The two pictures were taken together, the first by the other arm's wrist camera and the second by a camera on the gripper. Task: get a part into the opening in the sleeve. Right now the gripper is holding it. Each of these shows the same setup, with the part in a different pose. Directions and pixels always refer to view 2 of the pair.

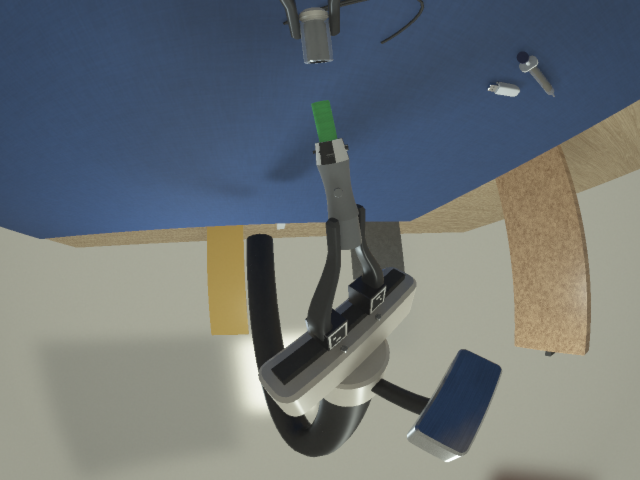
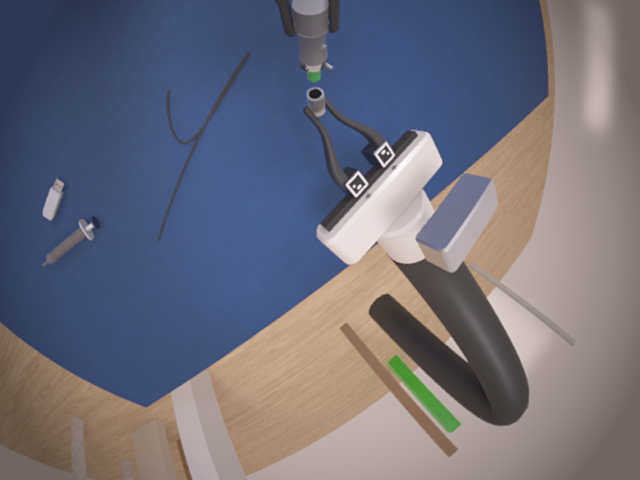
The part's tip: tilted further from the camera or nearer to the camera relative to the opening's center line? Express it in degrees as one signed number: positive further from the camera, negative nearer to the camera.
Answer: 11
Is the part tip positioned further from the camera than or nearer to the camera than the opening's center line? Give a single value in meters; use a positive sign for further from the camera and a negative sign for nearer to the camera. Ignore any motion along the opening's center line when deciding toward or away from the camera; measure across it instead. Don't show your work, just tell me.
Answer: 0.0011
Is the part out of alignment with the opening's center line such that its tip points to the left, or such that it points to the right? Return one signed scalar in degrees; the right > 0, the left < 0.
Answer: -2
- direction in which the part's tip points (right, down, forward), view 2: [-0.01, -0.19, 0.98]

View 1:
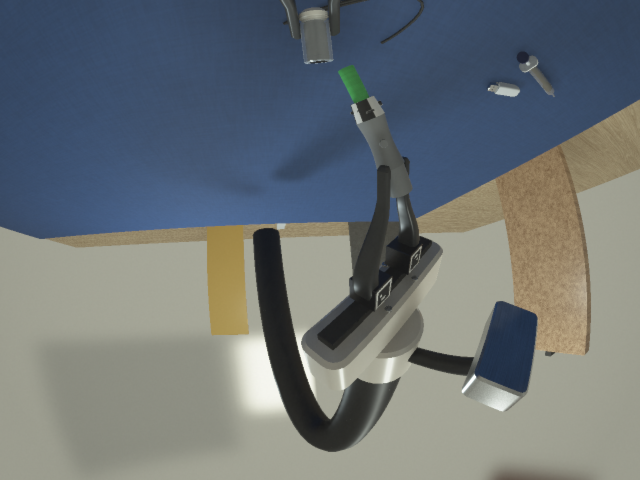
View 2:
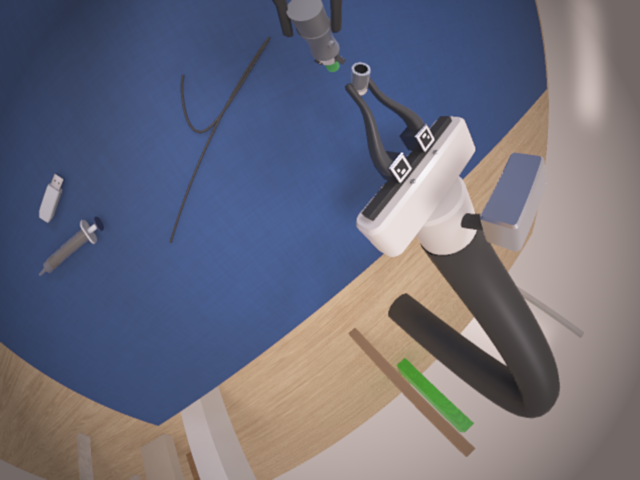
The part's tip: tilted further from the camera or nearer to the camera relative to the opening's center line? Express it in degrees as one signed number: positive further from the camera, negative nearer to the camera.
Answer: 21
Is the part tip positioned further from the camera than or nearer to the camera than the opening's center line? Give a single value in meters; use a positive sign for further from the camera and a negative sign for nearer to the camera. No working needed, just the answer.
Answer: -0.0025
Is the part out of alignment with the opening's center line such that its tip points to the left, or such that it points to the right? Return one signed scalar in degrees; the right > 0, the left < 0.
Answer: 7
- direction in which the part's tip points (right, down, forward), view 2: [0.19, -0.31, 0.93]

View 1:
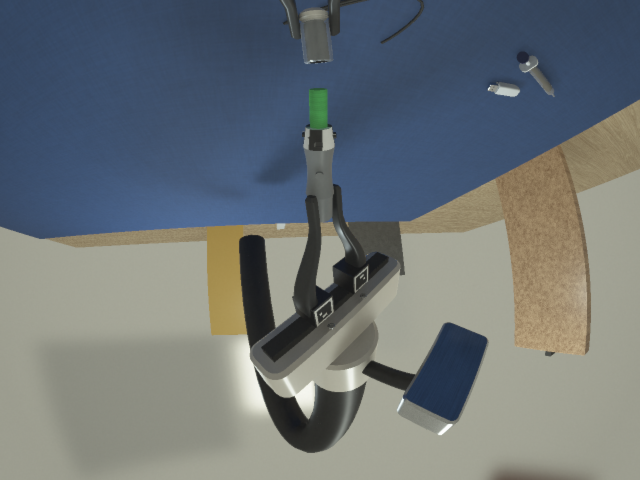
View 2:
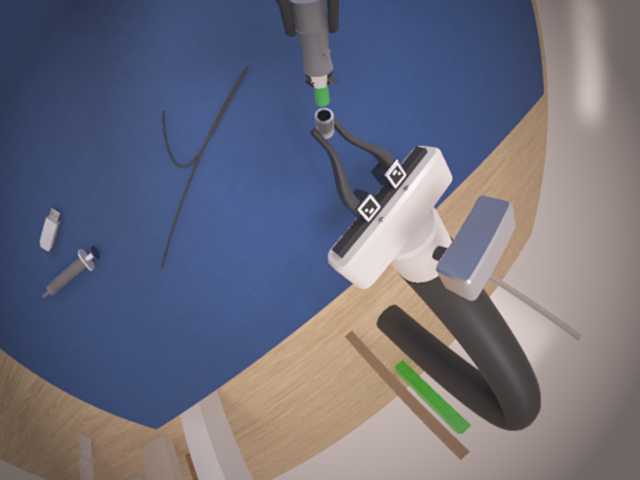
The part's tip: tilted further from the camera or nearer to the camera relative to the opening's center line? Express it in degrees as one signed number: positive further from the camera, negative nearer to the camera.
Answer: -9
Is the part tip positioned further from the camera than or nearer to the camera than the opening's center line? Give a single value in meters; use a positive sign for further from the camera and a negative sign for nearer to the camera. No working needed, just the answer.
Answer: 0.0023
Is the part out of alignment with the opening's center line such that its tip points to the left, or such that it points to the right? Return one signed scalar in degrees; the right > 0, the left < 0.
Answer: 2
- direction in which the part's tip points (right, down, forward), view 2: [0.09, 0.18, 0.98]

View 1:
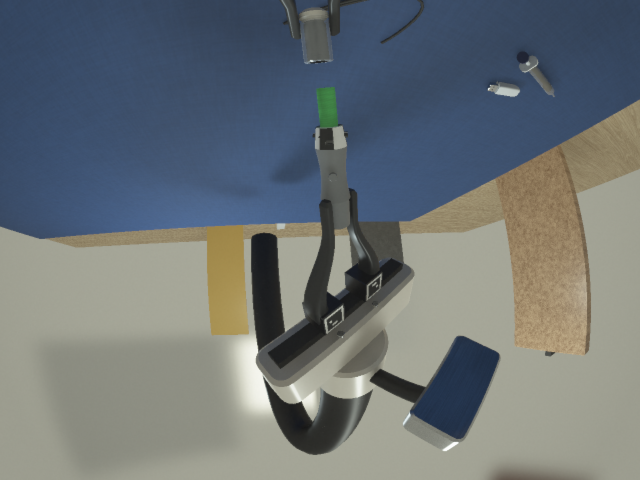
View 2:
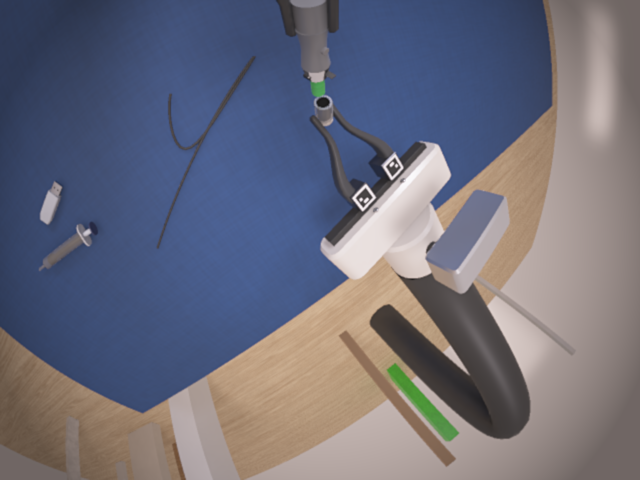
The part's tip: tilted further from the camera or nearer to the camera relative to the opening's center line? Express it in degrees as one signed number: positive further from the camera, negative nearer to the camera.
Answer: 0
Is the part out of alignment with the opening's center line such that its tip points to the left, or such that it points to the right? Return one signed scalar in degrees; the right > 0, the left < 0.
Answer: 0
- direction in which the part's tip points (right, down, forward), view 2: [0.05, 0.03, 1.00]

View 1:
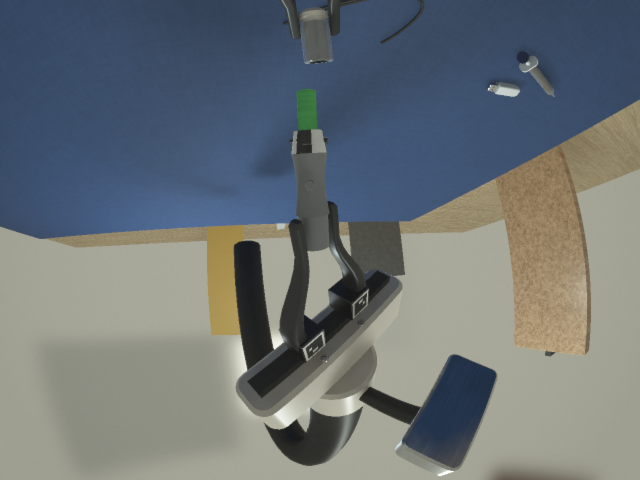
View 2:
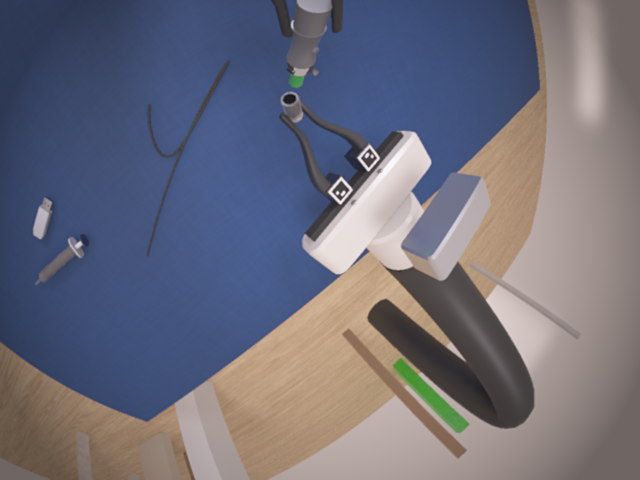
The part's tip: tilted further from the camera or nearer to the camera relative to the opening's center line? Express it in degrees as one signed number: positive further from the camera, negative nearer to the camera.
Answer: 11
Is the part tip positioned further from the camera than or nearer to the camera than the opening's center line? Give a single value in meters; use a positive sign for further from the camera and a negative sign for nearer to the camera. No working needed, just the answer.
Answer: 0.0023
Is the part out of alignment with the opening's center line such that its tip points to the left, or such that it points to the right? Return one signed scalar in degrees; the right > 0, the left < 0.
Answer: -11
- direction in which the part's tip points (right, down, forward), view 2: [-0.19, -0.11, 0.98]

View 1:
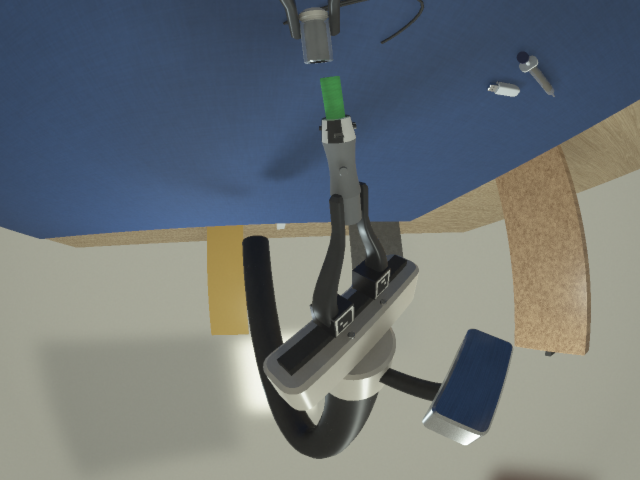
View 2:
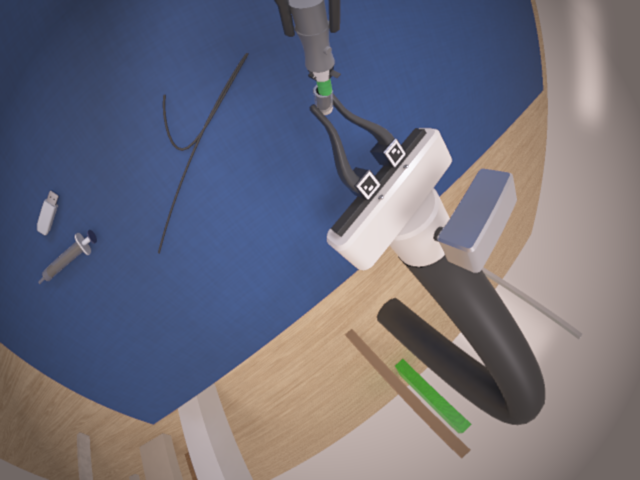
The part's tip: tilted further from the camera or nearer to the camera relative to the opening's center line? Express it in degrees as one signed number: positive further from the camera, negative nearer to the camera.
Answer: 0
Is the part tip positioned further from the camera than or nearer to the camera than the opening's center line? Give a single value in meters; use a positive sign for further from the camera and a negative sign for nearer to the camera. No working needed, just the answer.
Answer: -0.0063
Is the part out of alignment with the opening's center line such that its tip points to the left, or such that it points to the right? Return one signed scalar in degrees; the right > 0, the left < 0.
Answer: 4
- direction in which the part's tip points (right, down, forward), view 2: [0.12, 0.02, 0.99]
